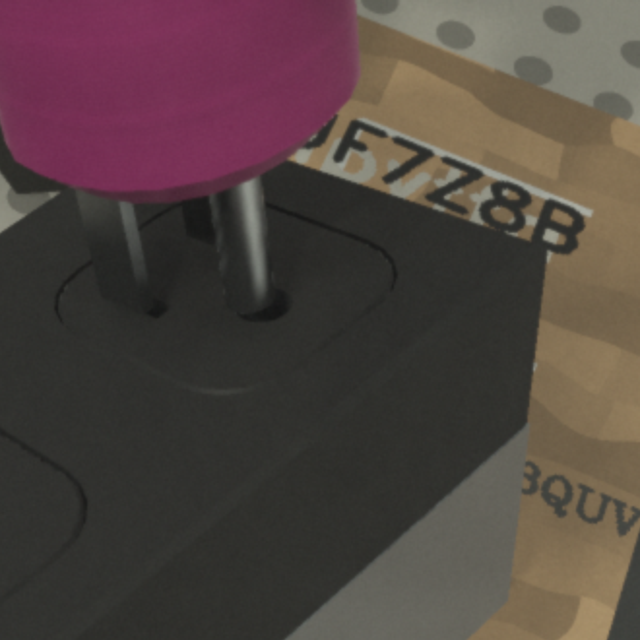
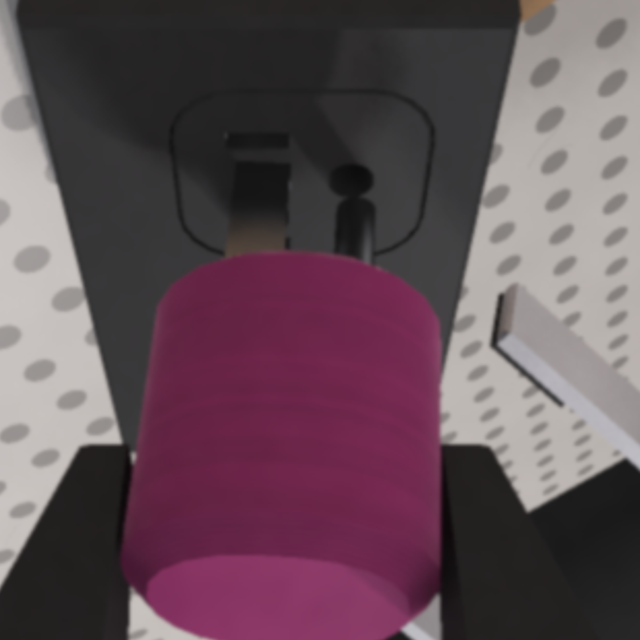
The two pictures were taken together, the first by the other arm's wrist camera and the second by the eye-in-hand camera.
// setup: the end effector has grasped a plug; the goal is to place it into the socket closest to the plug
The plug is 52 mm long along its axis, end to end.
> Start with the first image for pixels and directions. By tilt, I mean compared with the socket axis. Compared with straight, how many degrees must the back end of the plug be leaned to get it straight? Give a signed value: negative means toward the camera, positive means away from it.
-3°

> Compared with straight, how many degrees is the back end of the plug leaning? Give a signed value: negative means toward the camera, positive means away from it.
+3°

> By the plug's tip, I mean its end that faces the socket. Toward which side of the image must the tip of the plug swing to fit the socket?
Left

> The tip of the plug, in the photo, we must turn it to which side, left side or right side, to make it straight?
left

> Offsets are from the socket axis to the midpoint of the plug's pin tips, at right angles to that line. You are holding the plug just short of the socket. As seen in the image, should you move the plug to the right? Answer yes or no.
Yes

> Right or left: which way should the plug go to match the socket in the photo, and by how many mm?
Right, 1.2 mm

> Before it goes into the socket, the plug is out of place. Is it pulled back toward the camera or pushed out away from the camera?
Pulled back
